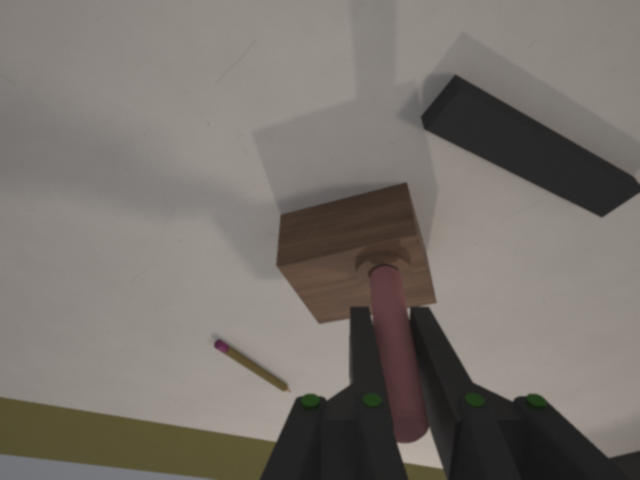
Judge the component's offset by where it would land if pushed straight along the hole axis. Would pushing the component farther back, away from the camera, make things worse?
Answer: No
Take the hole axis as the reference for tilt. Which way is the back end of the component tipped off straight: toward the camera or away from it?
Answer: The back end is tipped toward the camera.
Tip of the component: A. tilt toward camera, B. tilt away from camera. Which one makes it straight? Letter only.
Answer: A
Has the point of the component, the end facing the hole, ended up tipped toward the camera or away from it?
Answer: Away from it
